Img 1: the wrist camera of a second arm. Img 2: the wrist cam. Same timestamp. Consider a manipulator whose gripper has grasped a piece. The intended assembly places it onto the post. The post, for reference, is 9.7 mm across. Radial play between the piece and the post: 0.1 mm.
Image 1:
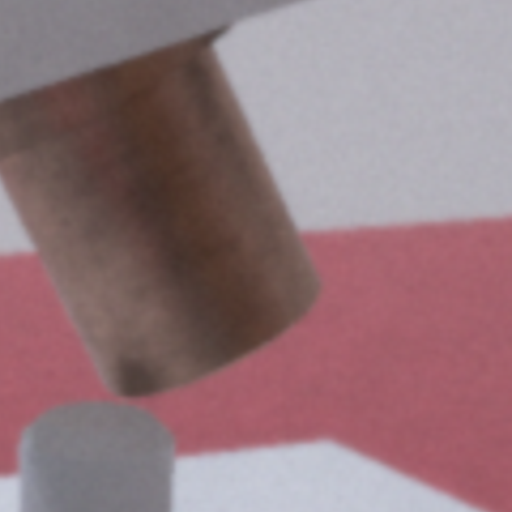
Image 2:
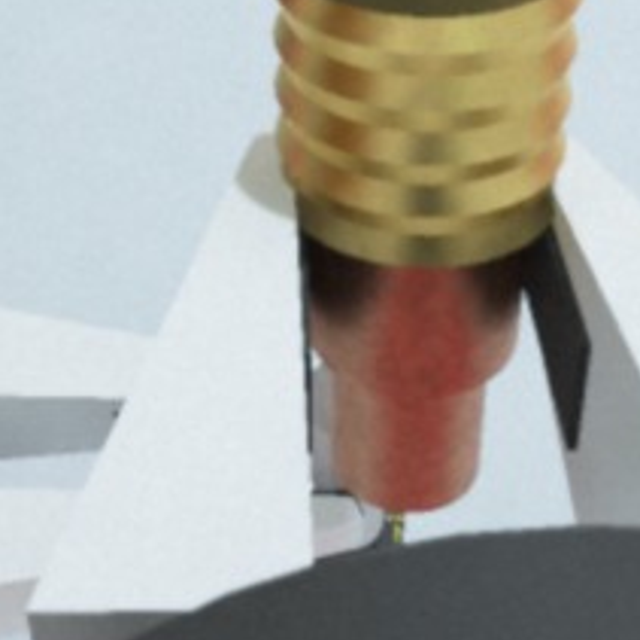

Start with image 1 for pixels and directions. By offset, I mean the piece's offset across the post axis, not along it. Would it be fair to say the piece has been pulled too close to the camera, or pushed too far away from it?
pushed
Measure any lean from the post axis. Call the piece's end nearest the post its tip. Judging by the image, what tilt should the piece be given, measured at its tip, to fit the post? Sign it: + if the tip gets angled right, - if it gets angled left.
-28°
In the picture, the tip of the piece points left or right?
right
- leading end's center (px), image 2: [404, 456]
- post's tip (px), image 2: [350, 391]
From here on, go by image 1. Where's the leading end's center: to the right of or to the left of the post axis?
right
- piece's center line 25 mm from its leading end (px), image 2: [413, 260]
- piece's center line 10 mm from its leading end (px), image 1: [146, 200]
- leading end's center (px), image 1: [213, 339]
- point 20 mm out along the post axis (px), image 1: [109, 85]
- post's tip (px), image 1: [98, 416]
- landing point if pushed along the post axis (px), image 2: [403, 466]
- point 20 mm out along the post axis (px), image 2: [350, 323]
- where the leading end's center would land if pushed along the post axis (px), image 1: [210, 392]
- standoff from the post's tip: 3.5 mm
